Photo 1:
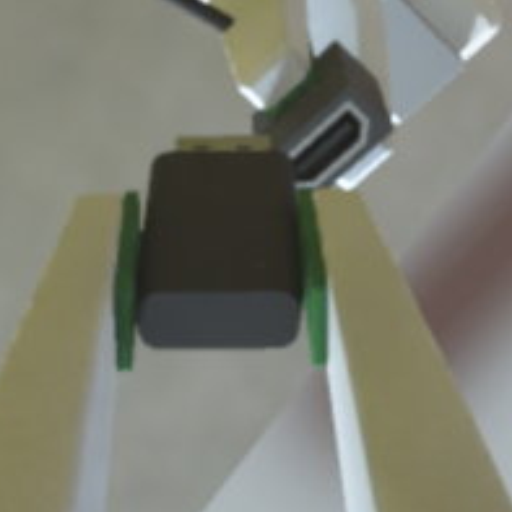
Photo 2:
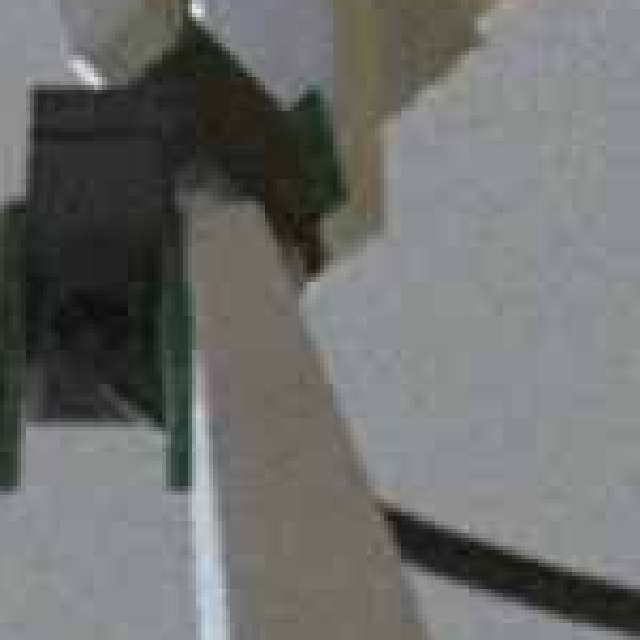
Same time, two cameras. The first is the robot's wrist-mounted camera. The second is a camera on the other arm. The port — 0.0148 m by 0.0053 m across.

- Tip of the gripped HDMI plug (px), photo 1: [223, 148]
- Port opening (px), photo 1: [324, 150]
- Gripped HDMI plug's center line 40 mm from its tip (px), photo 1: [219, 288]
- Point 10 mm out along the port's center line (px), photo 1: [330, 176]
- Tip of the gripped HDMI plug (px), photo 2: [240, 255]
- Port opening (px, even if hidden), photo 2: [93, 191]
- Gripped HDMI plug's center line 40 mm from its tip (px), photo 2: [213, 104]
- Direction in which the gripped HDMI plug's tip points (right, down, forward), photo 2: [0.01, 0.32, -0.95]
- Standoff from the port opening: 0.0061 m
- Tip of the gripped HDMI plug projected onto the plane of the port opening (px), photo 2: [244, 286]
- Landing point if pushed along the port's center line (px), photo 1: [222, 133]
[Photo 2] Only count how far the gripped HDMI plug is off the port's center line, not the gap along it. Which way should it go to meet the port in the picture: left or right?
Left
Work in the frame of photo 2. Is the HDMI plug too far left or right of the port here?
right
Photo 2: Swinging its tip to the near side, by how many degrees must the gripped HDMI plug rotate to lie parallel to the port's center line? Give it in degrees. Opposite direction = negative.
-3
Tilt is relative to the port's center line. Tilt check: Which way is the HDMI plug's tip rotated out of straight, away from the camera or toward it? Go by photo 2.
The tip is rotated 3° toward the camera.
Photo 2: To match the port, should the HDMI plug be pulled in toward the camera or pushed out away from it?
Pulled in
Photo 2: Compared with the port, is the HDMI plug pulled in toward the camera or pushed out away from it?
Pushed out
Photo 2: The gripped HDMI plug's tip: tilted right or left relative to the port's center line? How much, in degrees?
Right, 1 degree
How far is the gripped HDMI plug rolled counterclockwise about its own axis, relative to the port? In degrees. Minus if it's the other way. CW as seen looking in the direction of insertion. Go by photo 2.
-44
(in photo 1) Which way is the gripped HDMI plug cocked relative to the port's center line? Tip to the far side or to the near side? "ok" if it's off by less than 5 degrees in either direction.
ok
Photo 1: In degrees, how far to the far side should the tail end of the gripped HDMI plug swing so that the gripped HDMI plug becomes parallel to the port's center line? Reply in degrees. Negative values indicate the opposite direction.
-2
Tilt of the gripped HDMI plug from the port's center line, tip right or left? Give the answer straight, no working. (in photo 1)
Right
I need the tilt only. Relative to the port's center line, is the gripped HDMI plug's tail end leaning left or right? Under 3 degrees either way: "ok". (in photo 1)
ok
